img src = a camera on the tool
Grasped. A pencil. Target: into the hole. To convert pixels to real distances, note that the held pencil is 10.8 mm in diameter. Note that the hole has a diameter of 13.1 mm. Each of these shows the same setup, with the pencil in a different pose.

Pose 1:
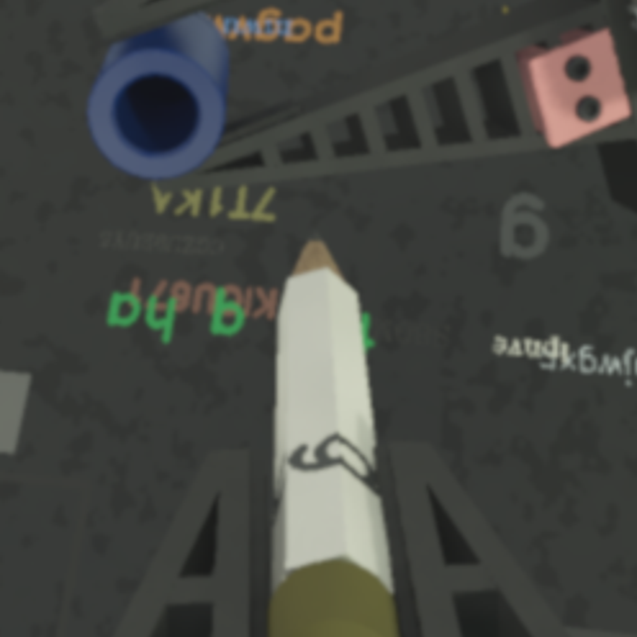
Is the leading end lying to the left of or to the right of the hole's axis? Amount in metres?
0.026 m right
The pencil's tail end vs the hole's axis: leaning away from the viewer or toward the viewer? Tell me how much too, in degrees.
2 degrees toward
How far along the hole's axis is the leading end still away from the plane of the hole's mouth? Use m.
0.011 m

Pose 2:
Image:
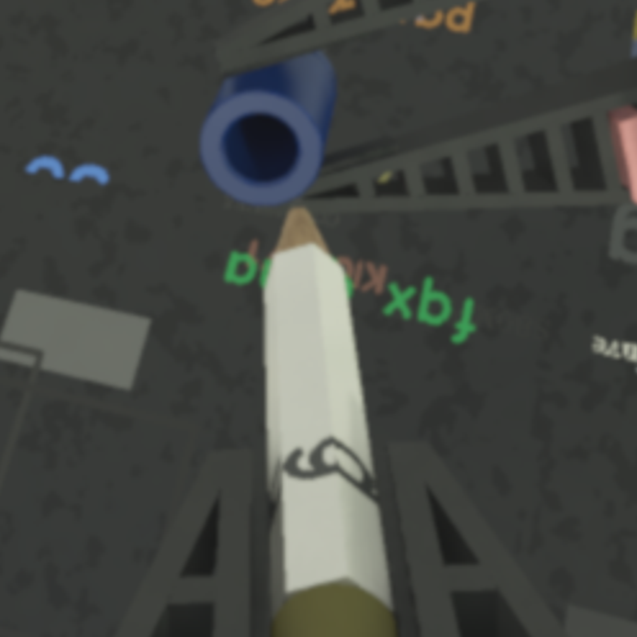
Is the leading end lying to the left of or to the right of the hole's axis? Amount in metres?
0.008 m right
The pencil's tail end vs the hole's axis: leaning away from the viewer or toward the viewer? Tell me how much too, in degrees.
2 degrees toward
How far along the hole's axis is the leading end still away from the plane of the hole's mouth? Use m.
0.027 m

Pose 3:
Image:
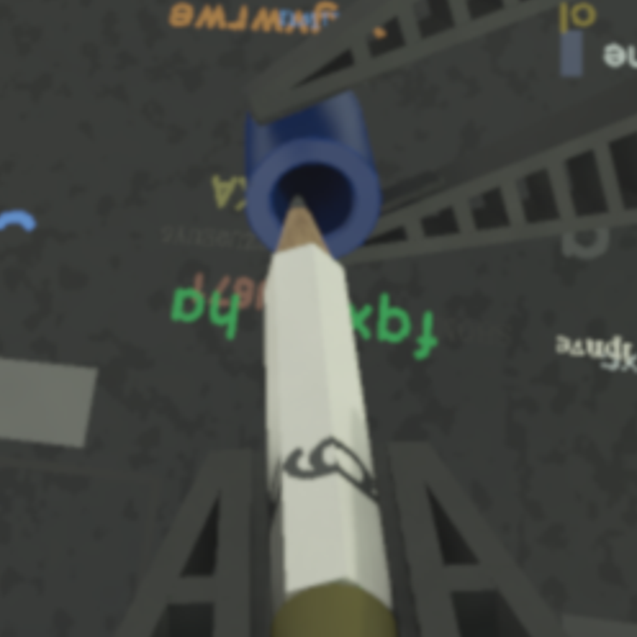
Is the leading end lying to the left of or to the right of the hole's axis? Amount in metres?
0.002 m left
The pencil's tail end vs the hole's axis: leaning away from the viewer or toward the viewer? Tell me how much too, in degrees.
0 degrees
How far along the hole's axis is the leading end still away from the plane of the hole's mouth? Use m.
0.008 m
